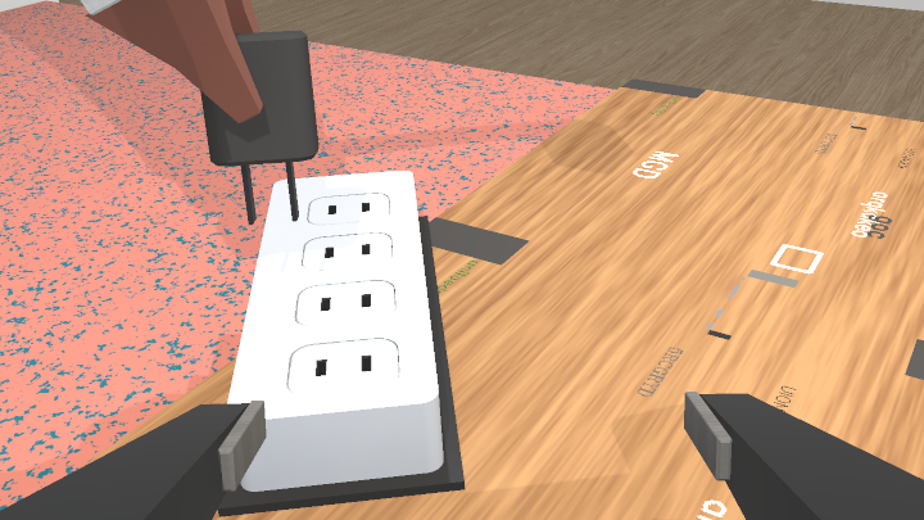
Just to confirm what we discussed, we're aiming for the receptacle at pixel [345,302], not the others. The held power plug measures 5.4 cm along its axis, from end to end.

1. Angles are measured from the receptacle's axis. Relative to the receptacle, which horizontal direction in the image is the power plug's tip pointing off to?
Left

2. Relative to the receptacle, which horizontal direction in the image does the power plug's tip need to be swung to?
Right

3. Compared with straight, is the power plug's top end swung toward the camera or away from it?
The top end is swung away from the camera.

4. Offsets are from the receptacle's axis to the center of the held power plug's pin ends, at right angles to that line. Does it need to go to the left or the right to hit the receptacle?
right

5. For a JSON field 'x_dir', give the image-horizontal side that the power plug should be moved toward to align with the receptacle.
right
